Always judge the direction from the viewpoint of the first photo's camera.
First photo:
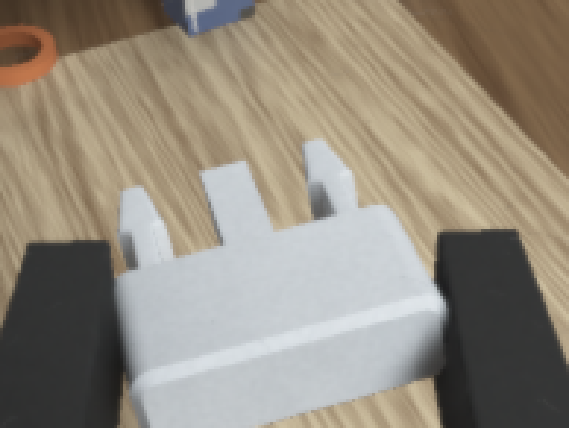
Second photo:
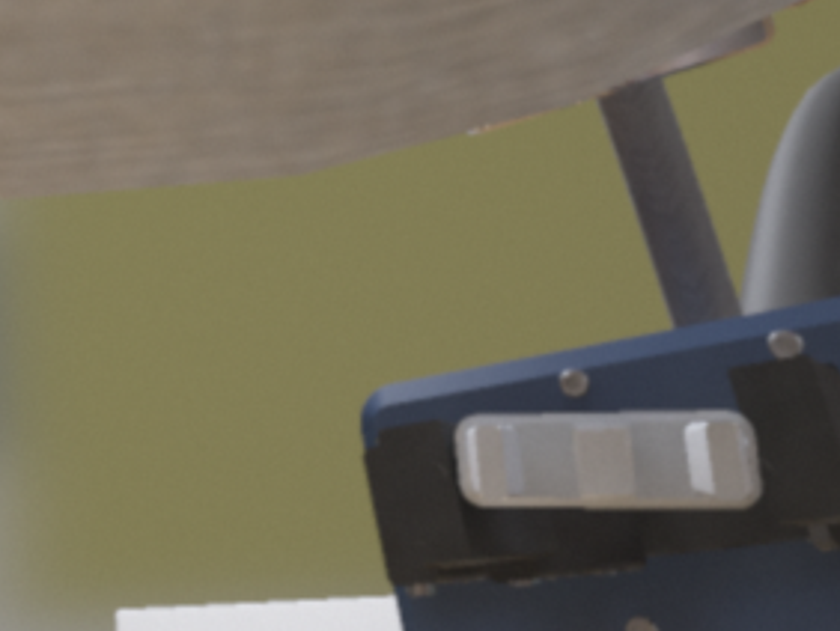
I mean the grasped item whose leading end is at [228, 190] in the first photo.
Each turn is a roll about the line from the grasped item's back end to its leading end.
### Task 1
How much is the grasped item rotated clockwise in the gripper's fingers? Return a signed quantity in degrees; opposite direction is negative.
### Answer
-9
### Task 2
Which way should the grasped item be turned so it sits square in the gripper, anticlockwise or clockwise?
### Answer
clockwise
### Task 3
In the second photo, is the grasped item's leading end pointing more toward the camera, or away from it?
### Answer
toward
